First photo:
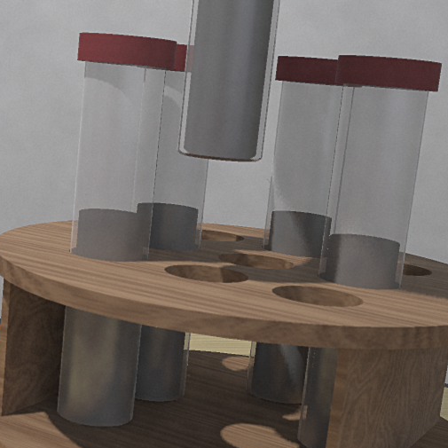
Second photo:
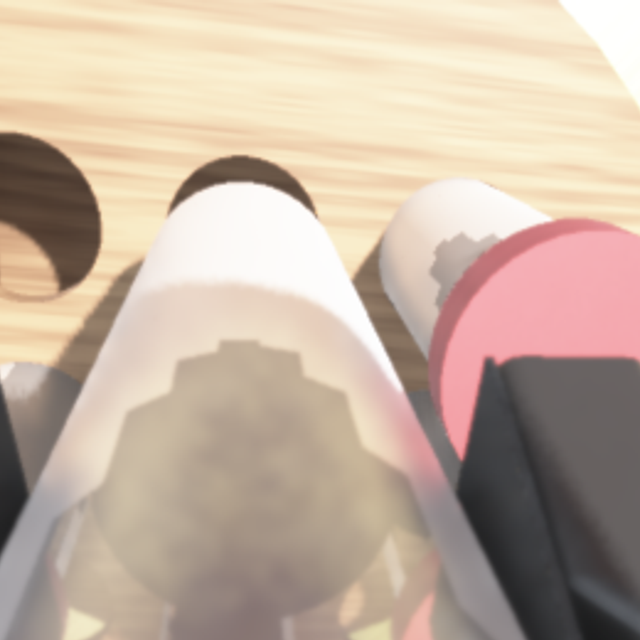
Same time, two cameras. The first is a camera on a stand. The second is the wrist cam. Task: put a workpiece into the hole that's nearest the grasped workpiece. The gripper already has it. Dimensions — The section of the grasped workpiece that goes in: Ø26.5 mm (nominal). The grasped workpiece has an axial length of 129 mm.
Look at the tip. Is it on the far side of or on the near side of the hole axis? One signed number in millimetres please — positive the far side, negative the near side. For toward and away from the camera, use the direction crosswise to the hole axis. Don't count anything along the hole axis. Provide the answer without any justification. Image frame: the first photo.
0
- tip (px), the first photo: (219, 157)
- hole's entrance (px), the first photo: (206, 273)
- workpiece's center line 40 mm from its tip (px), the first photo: (233, 25)
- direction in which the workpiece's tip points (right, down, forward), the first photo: [-0.09, 0.98, 0.19]
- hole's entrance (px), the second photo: (244, 241)
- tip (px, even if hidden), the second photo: (244, 285)
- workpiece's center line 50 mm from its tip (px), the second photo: (246, 398)
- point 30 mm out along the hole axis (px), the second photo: (245, 276)
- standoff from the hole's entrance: 37 mm
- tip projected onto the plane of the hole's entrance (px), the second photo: (243, 240)
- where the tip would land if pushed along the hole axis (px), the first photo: (206, 273)

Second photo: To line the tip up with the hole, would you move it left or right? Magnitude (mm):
0 mm
